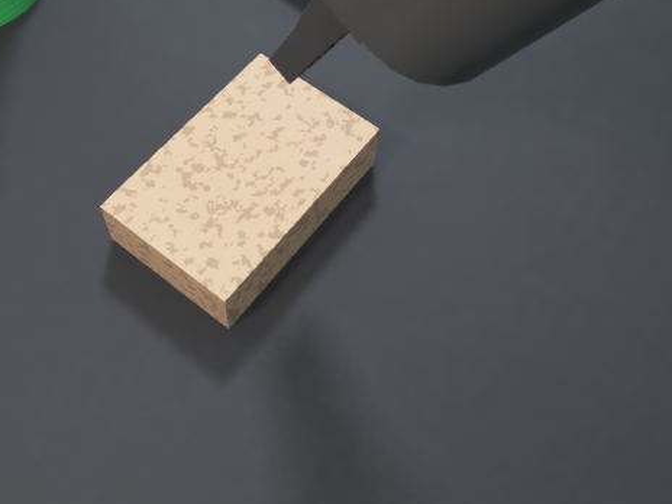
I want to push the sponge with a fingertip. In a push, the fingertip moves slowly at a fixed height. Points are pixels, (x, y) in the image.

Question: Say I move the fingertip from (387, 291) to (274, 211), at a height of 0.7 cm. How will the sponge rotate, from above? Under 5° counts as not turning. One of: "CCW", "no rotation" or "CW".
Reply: no rotation
